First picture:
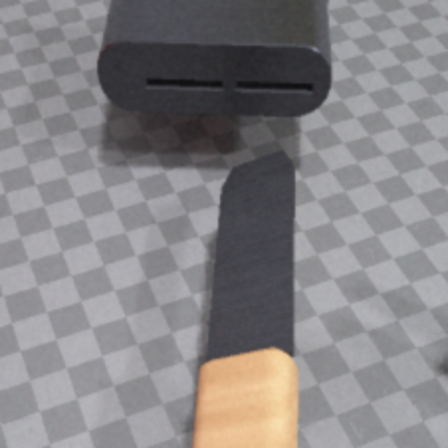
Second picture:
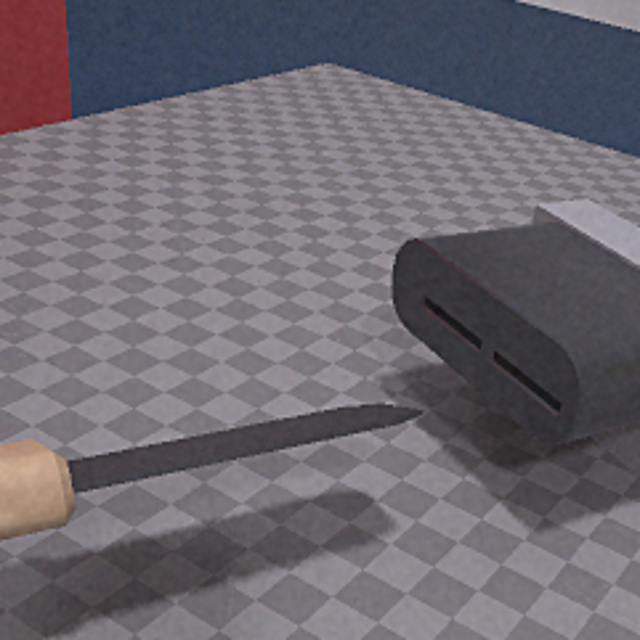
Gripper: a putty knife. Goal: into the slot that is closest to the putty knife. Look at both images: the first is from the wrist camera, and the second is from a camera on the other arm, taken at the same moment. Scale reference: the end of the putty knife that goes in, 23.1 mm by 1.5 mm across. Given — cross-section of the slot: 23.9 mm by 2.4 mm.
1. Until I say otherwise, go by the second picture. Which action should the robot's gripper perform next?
Twist the putty knife 26.3° clockwise, as seen from its back end. Move the putty knife 5.9 mm closer to the camera. Then guide it straight in.
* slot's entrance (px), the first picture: x=274, y=87
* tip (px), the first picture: x=258, y=159
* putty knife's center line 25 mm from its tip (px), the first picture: x=255, y=220
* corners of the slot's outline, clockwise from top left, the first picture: x=236, y=82, x=312, y=85, x=311, y=92, x=236, y=89
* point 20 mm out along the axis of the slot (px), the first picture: x=274, y=129
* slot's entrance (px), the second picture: x=523, y=381
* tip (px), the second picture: x=402, y=408
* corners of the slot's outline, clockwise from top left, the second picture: x=492, y=351, x=559, y=404, x=556, y=413, x=490, y=360
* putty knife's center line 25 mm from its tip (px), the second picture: x=298, y=429
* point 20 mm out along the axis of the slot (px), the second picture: x=451, y=397
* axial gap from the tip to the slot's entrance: 28.9 mm
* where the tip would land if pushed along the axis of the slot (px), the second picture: x=507, y=385
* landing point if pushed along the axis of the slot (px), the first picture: x=259, y=97
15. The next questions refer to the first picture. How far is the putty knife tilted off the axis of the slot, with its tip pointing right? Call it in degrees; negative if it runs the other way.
1.1
